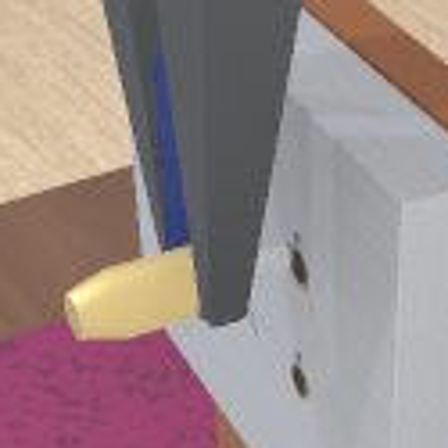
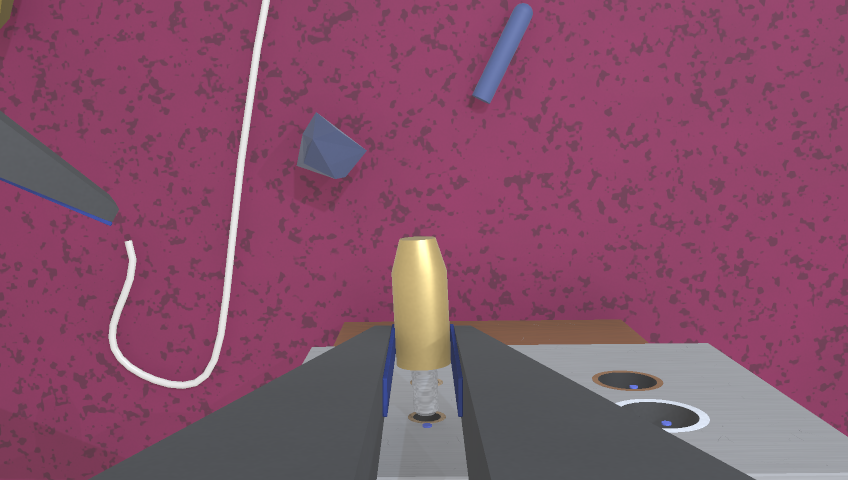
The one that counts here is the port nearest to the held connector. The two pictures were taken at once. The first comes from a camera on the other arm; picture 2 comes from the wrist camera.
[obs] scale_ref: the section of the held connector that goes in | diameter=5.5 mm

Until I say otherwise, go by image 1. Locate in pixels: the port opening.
(298, 266)
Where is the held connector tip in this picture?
(286, 252)
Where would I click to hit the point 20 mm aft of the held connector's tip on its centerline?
(177, 285)
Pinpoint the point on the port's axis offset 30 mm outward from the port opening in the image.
(130, 312)
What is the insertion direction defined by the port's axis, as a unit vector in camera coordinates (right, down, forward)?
[0.86, -0.28, 0.43]
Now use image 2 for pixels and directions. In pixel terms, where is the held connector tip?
(426, 412)
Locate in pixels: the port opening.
(427, 416)
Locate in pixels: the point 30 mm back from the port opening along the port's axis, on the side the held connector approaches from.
(425, 281)
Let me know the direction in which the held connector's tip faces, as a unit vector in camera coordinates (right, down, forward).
[0.05, 0.99, 0.11]
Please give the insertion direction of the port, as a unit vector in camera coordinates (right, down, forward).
[0.01, 0.99, 0.11]
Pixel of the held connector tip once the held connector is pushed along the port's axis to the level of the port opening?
(426, 422)
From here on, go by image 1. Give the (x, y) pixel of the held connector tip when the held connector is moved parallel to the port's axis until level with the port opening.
(298, 249)
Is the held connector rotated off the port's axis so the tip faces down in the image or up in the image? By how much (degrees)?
Up, 1.6°
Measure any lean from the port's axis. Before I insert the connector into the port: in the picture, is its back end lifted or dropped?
Dropped
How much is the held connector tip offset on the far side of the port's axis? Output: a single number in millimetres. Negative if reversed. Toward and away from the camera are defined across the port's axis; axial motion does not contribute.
-2.1
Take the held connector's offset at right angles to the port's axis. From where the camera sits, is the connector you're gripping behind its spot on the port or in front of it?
In front
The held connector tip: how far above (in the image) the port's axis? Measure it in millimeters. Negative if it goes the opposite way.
2.7
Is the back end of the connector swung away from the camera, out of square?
No
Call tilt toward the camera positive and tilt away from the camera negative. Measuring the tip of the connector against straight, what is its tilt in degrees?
-1.8°
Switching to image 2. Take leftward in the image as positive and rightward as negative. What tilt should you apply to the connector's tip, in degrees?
2.4°
